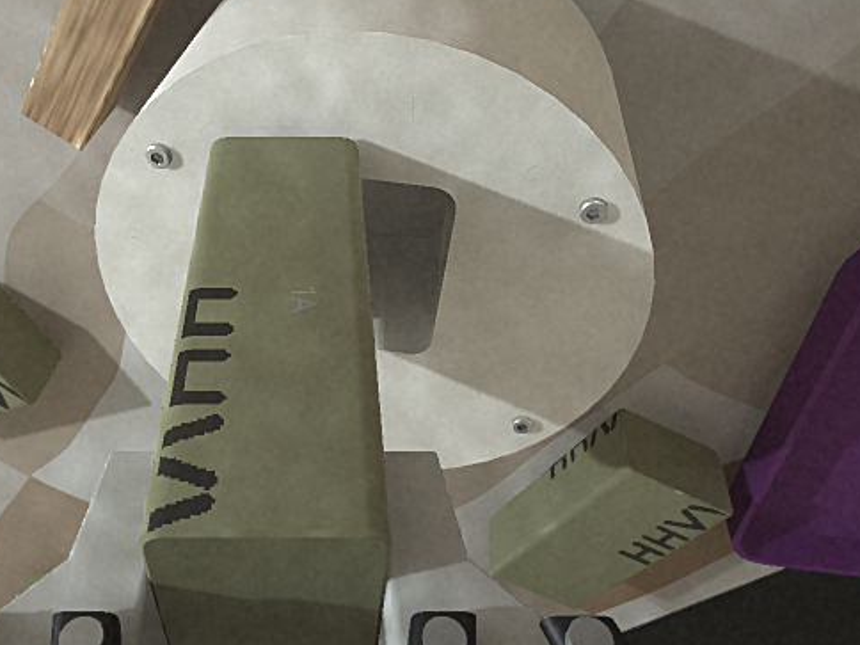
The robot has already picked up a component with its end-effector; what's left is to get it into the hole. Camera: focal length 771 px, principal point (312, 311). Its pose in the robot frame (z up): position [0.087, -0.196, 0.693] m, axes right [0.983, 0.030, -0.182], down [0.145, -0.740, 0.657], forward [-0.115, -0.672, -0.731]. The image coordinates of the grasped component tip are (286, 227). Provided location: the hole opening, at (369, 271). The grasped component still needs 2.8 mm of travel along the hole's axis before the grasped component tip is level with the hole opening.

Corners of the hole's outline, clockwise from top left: (299, 170), (459, 190), (428, 357), (295, 337)
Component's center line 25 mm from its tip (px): (283, 312)
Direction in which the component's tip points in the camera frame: [0.00, -0.68, 0.73]
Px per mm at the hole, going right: 4.8
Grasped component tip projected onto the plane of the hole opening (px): (289, 219)
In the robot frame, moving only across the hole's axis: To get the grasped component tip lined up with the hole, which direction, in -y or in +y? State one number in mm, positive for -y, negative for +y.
11
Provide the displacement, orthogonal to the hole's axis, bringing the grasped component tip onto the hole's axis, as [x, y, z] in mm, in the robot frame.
[17.1, -10.6, 0.0]
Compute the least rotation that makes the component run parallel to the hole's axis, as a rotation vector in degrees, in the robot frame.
[-1, -11, 0]
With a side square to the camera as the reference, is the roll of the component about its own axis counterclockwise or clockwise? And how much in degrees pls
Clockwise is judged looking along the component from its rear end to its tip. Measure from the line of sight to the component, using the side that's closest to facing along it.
3° counterclockwise
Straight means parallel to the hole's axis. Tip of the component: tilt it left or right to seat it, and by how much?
Right by 11°
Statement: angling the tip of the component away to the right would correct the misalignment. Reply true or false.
true
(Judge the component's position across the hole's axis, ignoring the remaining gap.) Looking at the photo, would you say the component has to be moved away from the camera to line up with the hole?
Yes
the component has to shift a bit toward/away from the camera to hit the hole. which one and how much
away, 8 mm
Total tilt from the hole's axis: 11°
